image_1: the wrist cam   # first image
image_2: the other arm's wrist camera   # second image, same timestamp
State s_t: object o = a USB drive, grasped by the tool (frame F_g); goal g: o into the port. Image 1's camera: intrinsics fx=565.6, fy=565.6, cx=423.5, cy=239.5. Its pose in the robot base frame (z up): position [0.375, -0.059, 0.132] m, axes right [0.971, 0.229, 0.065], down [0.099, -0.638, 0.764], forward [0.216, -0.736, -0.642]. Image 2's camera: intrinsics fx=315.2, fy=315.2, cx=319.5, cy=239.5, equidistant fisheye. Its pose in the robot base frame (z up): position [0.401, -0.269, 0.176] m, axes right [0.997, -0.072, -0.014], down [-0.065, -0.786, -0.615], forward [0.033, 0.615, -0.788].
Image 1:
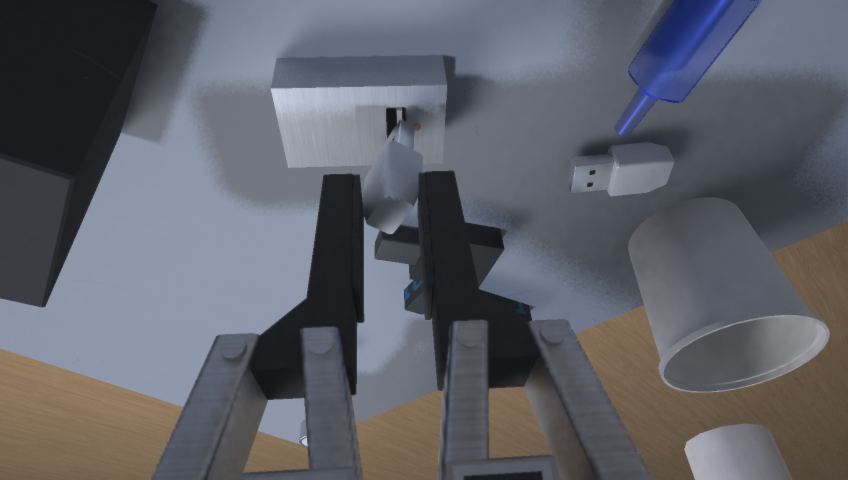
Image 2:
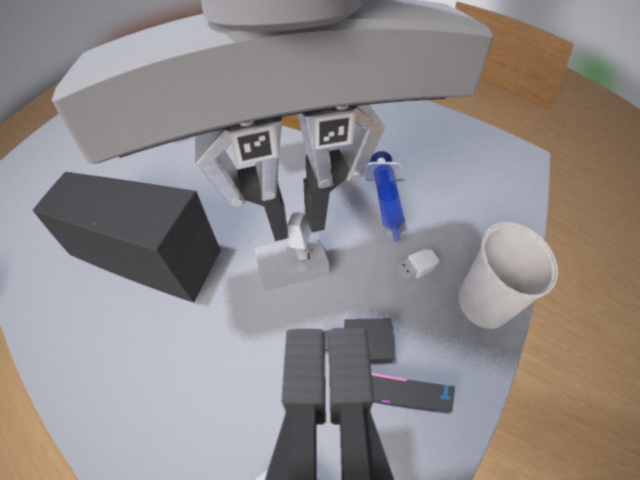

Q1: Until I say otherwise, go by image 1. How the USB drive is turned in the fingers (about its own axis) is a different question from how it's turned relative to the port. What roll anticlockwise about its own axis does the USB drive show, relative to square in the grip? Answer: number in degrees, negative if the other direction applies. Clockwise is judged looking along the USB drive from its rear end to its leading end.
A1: -30
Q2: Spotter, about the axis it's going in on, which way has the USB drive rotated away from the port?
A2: Clockwise
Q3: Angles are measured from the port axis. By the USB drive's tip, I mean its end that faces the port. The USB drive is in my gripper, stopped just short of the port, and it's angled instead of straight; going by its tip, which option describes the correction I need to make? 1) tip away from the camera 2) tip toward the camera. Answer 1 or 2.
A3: 2
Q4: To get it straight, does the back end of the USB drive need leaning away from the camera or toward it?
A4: Away from the camera
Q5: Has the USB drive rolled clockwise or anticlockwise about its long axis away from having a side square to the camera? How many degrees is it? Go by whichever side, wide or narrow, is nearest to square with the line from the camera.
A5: clockwise, 24°
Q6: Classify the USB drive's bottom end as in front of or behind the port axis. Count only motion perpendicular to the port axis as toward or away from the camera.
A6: behind
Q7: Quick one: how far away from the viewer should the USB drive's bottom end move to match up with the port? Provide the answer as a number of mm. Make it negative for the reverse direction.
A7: -2.1
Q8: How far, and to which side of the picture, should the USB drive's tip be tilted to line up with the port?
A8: 5° to the left
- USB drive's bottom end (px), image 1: (396, 139)
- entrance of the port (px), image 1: (396, 127)
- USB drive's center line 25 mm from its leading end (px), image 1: (390, 200)
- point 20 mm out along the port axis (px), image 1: (399, 180)
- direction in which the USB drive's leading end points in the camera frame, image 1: [0.02, -0.70, 0.71]
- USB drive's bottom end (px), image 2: (304, 252)
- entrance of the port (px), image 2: (303, 252)
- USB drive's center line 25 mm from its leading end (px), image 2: (297, 224)
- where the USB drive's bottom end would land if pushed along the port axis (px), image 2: (304, 254)
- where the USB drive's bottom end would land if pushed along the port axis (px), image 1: (396, 133)
